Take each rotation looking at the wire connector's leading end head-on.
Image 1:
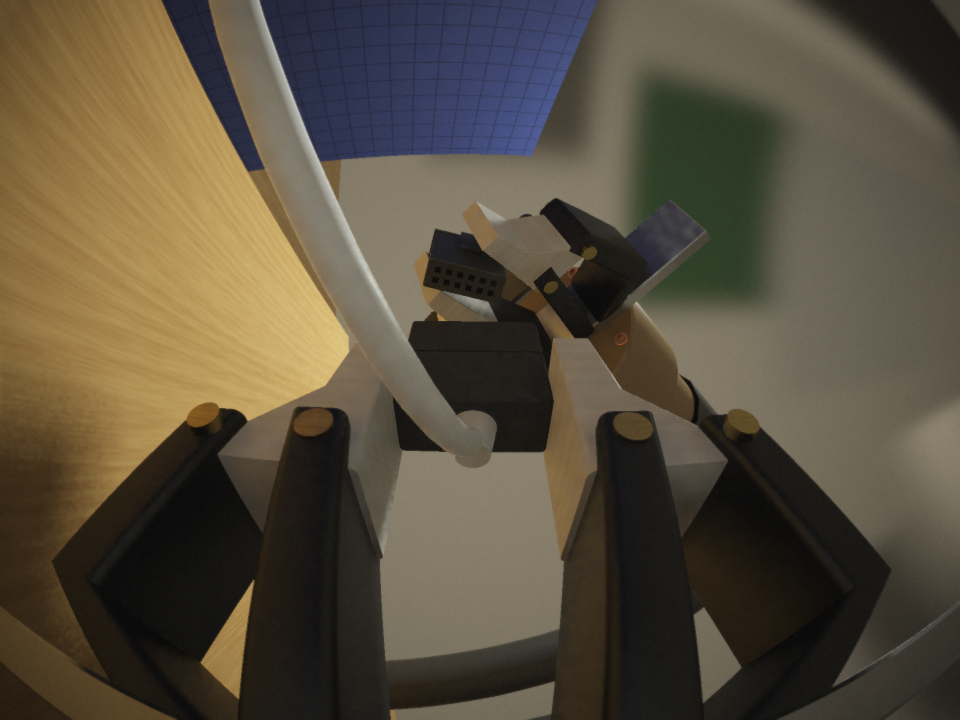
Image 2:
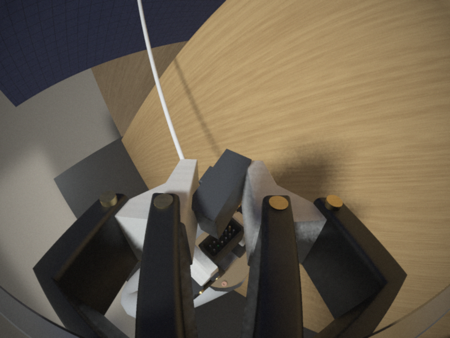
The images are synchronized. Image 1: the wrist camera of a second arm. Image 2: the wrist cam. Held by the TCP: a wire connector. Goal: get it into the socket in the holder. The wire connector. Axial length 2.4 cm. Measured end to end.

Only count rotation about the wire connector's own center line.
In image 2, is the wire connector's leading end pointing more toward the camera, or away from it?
away

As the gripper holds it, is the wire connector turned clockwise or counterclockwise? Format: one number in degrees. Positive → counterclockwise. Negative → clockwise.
29
